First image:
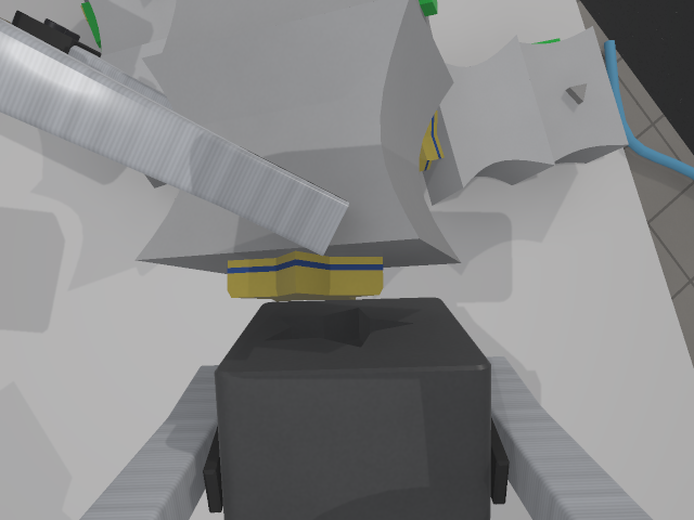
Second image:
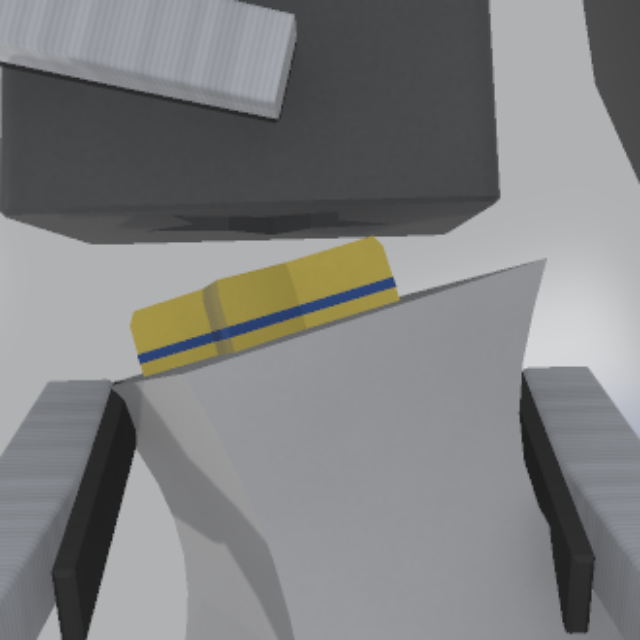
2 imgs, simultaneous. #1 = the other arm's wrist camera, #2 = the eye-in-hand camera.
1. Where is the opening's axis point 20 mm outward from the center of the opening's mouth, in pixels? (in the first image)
(331, 231)
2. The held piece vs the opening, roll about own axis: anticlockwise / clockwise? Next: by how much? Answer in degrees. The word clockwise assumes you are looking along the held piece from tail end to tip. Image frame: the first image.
21 degrees clockwise
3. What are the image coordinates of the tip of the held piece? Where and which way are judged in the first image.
(308, 297)
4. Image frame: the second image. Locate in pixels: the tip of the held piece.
(262, 272)
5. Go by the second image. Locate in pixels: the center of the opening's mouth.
(267, 224)
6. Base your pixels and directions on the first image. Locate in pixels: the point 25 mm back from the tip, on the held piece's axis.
(307, 181)
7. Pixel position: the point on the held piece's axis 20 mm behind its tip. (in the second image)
(311, 437)
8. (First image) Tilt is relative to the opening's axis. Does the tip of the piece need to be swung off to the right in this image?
Yes.
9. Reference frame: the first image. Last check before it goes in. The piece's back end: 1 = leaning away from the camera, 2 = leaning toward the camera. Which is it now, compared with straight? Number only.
1
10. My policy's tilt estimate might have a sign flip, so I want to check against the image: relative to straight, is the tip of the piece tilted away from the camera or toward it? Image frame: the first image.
The tip is tilted toward the camera.
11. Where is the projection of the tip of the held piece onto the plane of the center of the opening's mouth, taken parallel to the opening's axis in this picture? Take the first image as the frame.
(309, 326)
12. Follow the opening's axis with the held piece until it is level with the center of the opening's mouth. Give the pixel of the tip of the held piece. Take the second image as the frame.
(261, 220)
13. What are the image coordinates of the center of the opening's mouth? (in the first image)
(334, 325)
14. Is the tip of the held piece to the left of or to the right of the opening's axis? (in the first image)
Left
